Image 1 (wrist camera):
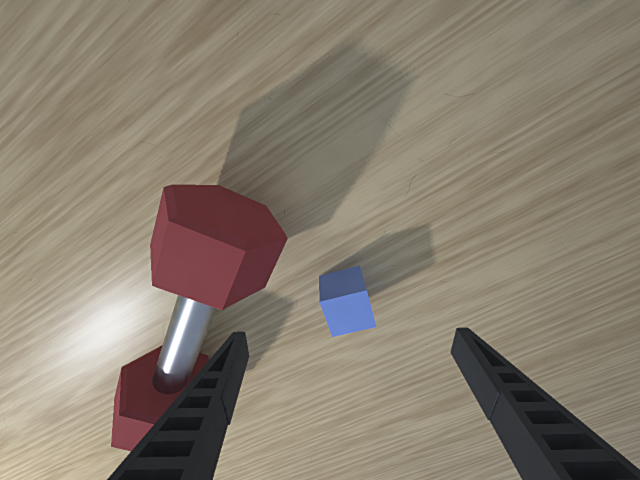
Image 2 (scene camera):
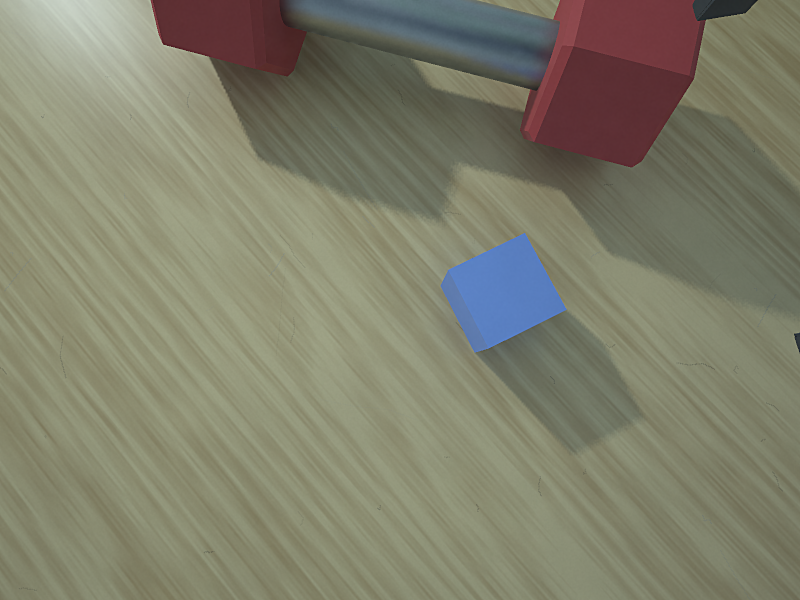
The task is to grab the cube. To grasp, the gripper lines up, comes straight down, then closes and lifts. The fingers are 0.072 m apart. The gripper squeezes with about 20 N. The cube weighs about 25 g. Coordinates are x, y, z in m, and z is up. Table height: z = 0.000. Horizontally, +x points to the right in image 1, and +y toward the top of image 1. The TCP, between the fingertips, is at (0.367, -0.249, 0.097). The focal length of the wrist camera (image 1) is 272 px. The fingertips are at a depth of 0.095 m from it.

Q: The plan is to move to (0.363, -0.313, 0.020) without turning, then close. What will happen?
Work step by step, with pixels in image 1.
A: Open fingertips: (278, 328) and (380, 326)
Their height above the table: 0.020 m
Way in: clear.
The fingers overlap it by 0.010 m from their tips.
They meet a corner or a slope.
That's too steep for friction to hold.
Answer: It slips out as the fingers close.
